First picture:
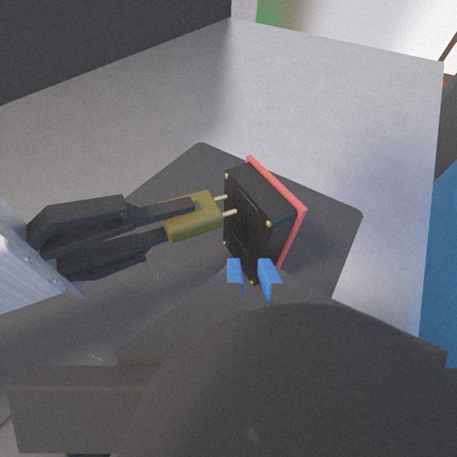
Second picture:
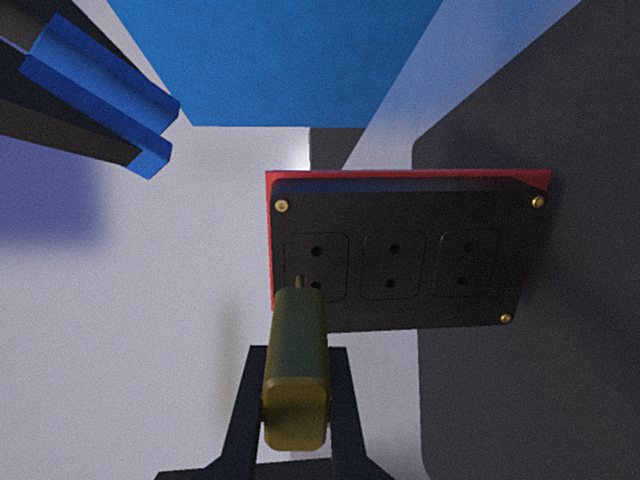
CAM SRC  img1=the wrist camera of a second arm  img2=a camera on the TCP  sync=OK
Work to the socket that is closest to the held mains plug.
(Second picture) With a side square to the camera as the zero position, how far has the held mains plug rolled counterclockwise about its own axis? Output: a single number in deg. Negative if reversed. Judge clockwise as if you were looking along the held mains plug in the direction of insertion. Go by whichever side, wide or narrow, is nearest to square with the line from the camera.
0
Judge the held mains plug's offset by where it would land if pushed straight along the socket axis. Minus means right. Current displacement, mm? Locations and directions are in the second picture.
9.1 mm
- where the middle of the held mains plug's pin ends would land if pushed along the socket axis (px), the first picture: (242,198)
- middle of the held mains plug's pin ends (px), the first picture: (231,203)
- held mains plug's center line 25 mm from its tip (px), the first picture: (206,210)
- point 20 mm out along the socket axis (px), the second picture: (320,291)
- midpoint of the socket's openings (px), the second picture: (316,269)
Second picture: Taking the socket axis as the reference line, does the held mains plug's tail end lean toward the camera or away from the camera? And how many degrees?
away, 4°
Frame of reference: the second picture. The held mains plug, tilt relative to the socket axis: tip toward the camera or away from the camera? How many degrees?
toward, 4°
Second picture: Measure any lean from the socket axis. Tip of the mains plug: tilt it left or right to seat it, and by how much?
Left by 5°
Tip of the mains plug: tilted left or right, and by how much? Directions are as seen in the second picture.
Right by 5°
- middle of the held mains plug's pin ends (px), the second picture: (300,295)
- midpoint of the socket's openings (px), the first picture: (245,209)
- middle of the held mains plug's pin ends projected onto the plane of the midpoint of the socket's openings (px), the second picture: (299,282)
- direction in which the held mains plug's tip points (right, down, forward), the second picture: [-0.03, -0.48, 0.88]
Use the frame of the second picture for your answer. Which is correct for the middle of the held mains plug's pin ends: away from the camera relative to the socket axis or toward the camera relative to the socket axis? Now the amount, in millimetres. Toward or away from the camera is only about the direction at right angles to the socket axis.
away, 5.7 mm
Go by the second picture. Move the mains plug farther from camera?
No
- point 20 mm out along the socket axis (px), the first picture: (227,217)
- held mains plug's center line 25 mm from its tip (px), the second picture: (298,333)
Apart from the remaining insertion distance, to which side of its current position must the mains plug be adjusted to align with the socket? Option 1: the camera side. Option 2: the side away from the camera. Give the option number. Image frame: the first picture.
2
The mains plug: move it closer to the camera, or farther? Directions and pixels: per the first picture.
Farther
